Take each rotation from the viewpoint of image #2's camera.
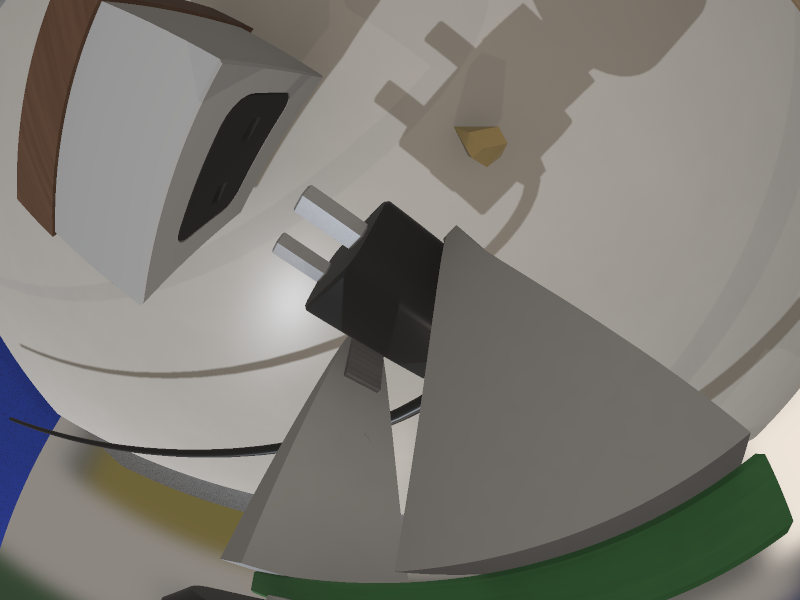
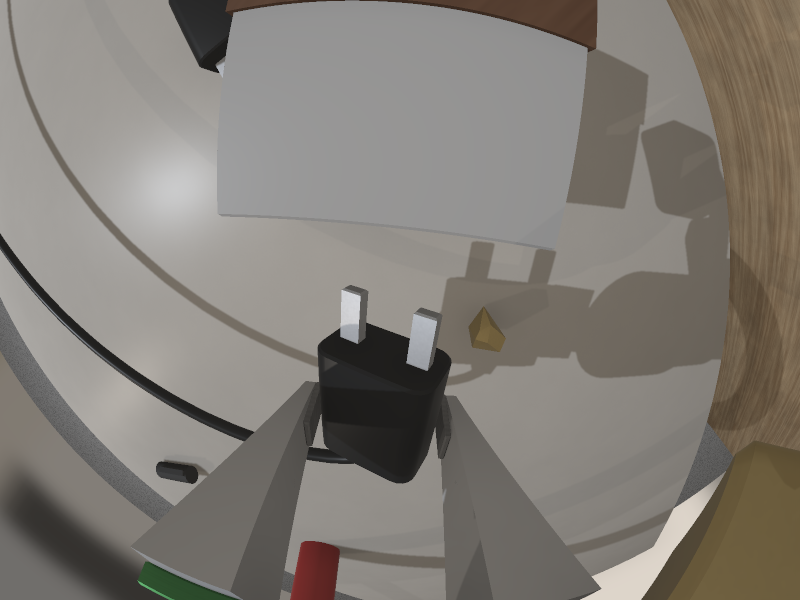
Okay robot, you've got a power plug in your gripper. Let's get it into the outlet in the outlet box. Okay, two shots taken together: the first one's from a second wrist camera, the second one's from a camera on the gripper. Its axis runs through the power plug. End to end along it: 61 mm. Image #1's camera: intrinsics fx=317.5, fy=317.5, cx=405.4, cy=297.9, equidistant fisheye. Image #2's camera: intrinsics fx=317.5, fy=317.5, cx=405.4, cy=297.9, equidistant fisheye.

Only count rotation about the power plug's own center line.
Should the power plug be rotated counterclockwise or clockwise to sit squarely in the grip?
counterclockwise

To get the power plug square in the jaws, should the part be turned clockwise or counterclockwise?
counterclockwise
